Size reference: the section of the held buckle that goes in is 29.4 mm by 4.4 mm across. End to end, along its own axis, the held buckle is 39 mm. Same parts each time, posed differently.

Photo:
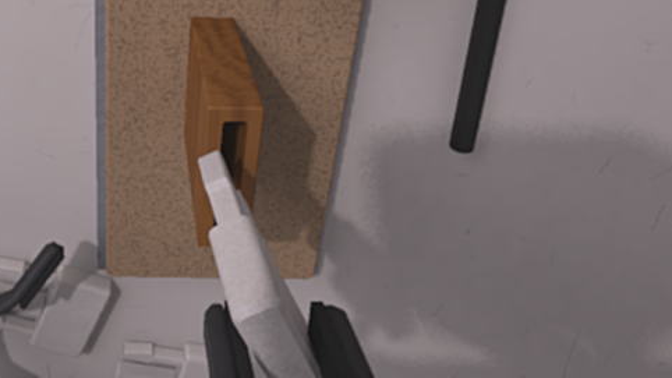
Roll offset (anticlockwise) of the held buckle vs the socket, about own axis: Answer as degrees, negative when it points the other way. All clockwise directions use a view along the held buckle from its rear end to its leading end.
+27
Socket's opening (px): [229, 182]
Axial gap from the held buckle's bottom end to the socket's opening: 6 mm

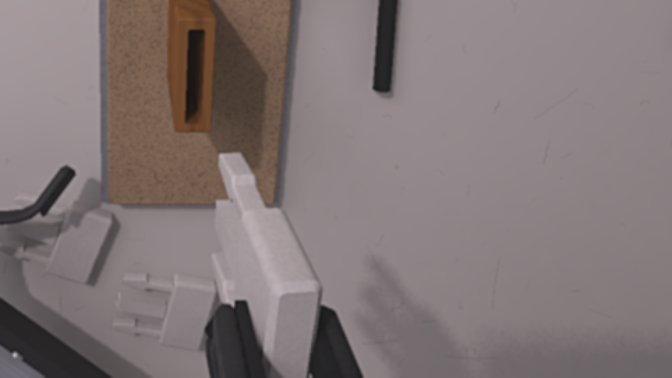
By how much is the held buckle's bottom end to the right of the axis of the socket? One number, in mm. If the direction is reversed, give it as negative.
0
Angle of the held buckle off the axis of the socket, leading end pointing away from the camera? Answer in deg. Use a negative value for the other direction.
-4
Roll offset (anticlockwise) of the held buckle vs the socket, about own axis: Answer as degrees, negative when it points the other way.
0
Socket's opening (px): [194, 77]
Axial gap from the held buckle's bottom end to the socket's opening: 66 mm

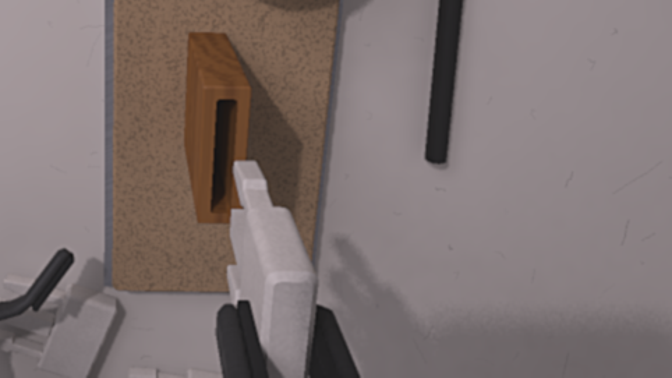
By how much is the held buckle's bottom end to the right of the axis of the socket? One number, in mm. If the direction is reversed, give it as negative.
0
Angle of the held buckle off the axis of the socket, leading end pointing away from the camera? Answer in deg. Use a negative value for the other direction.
0
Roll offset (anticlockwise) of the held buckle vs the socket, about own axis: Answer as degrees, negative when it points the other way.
0
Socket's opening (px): [223, 158]
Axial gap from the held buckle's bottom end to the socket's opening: 26 mm

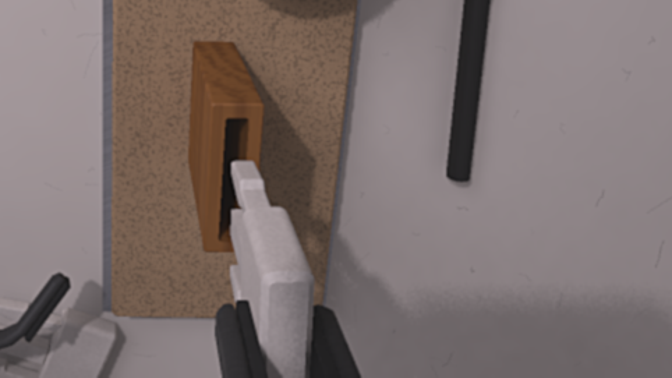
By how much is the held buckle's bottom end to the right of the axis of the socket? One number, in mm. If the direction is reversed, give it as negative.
-1
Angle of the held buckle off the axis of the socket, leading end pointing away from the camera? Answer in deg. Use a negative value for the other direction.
0
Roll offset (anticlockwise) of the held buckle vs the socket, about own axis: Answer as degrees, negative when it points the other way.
+3
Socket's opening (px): [233, 181]
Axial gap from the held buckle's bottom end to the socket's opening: 12 mm

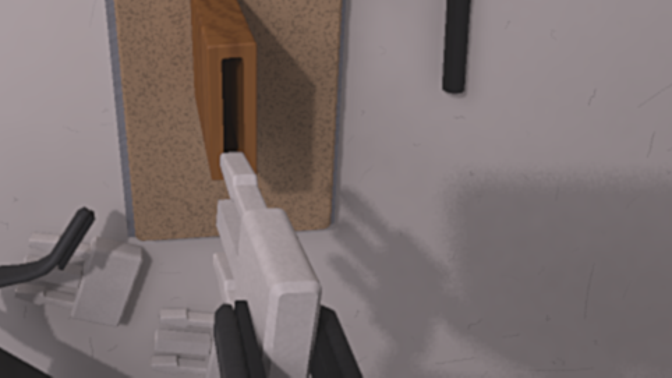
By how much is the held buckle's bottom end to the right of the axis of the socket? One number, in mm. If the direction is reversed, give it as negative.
-6
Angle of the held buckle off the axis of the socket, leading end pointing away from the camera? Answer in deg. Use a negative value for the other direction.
0
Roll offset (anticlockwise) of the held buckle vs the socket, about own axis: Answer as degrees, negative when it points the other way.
-5
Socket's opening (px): [233, 115]
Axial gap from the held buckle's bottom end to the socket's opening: 27 mm

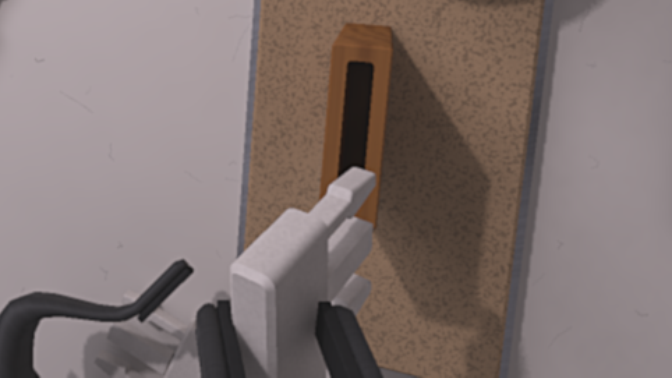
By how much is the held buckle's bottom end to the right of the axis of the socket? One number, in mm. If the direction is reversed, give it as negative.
+4
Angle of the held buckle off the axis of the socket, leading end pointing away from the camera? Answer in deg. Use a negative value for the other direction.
-16
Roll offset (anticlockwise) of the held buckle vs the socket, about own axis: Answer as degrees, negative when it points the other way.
0
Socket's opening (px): [354, 137]
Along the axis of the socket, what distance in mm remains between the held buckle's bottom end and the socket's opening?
Can't tell exactly from nearly end-on: probably 0 to 11 mm. A look from the side would help.
